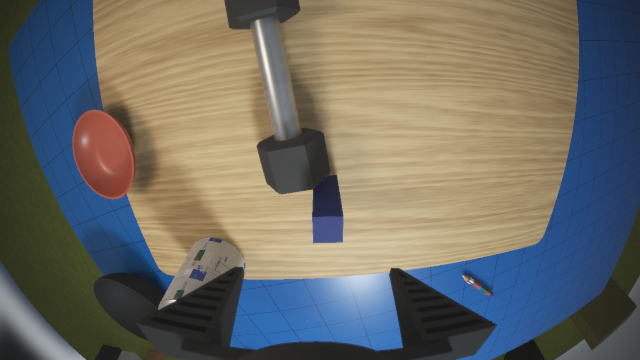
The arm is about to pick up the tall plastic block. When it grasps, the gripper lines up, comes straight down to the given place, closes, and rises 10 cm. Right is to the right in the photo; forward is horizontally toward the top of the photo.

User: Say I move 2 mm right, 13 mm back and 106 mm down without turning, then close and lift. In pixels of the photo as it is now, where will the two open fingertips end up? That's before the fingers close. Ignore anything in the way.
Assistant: (274, 201) and (364, 202)

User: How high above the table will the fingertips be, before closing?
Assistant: 32 mm

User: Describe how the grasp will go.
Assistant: It's held firmly, and lifts cleanly.
